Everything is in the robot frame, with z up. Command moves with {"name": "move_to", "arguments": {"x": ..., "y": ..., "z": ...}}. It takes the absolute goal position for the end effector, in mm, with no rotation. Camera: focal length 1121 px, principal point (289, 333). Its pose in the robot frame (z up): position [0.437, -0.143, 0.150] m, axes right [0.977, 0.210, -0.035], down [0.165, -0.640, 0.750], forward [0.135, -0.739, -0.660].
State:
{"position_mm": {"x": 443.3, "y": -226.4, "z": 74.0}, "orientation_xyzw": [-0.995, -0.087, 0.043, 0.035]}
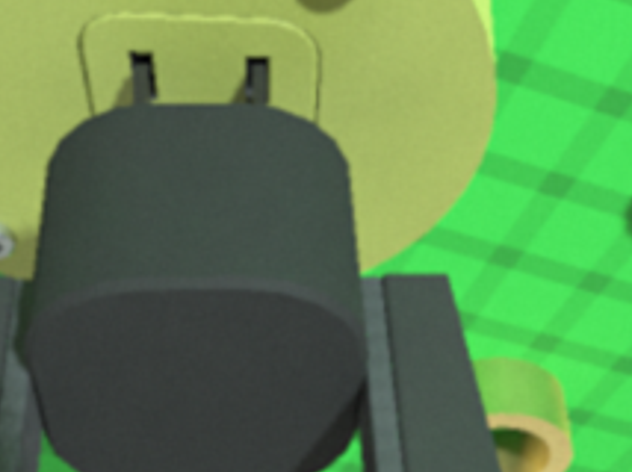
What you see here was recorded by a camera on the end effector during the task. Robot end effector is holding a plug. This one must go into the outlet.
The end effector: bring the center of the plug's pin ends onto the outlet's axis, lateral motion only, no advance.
{"name": "move_to", "arguments": {"x": 443.2, "y": -226.4, "z": 74.0}}
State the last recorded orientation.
[-0.995, -0.087, 0.043, 0.035]
